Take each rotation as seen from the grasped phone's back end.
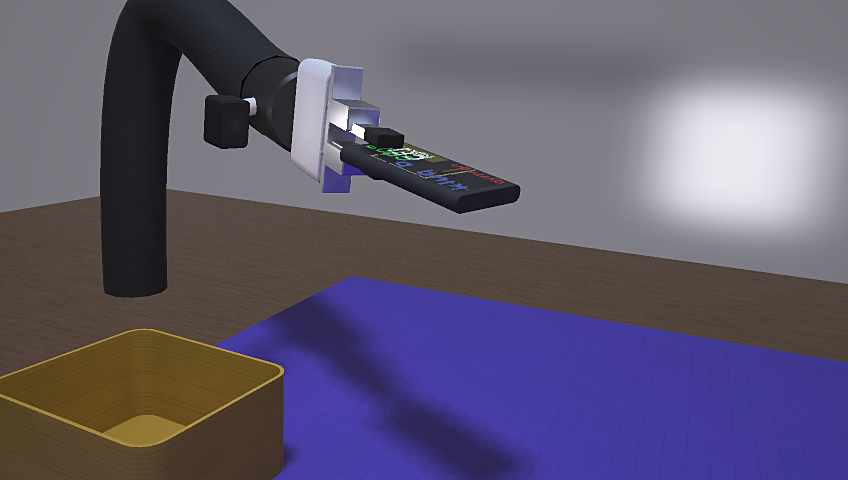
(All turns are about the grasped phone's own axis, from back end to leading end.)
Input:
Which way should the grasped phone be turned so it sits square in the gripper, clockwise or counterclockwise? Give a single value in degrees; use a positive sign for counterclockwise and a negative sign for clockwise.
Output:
+4
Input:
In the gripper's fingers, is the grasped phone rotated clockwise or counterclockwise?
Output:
clockwise
